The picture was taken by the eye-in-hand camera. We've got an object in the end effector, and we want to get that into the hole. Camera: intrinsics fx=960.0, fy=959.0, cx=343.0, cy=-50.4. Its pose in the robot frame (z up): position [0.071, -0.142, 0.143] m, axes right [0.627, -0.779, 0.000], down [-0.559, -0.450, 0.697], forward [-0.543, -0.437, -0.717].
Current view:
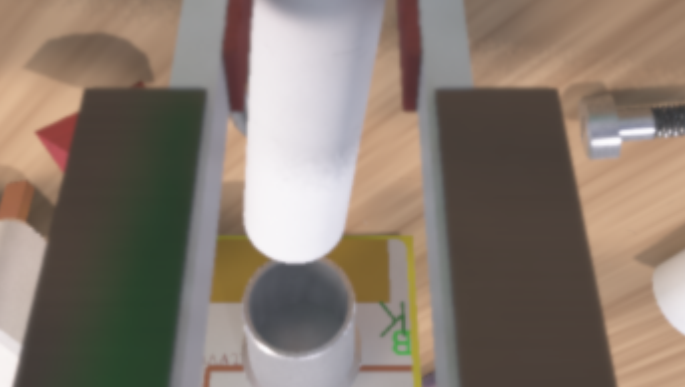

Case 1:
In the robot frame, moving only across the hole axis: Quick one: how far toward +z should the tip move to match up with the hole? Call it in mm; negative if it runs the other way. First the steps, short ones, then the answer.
Move to the right ≈ -0.5 mm, along [0.62, -0.78, -0.10]
Move away from the viewer ≈ -6.2 mm, along [-0.06, 0.08, -1.00]
z: -0.5 × -0.1 + -6.2 × -1.0 = 6.2 mm
Final answer: 6.2
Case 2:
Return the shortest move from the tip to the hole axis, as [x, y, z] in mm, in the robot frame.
[0.0, -0.1, 6.2]
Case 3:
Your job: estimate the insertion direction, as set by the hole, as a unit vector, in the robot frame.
[-0.78, -0.63, 0.00]
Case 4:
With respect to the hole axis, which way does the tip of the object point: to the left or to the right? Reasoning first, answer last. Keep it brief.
Tip at (294, 215)
50 mm back along its center line: (310, 77)
If it were straight, that would be at (285, 78)
The difference has a component of 24.9 px to the right
At about 5.25 px/mm, that's 24.9 / 5.25 = 4.7 mm
Its back end leans asin(4.7 / 50) = 5° that way, so its tip points to the left
Final answer: left
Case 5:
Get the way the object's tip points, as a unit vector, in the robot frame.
[-0.83, -0.55, 0.01]
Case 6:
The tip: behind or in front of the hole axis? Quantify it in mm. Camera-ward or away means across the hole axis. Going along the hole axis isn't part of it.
behind, 6.2 mm
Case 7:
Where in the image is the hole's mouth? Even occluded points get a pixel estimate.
(298, 302)
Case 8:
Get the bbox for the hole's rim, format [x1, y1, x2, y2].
[248, 257, 348, 352]
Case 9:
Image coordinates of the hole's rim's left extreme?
(248, 307)
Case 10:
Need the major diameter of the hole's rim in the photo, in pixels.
101 px
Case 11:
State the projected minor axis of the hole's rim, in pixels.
95 px
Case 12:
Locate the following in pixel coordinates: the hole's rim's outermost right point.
(348, 298)
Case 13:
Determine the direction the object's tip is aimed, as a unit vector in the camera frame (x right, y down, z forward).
[-0.09, 0.72, 0.69]
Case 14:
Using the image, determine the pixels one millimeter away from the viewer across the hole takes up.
3.9
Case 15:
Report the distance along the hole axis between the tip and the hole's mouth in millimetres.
29.9 mm
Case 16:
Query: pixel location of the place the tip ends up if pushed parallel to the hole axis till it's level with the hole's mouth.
(299, 278)
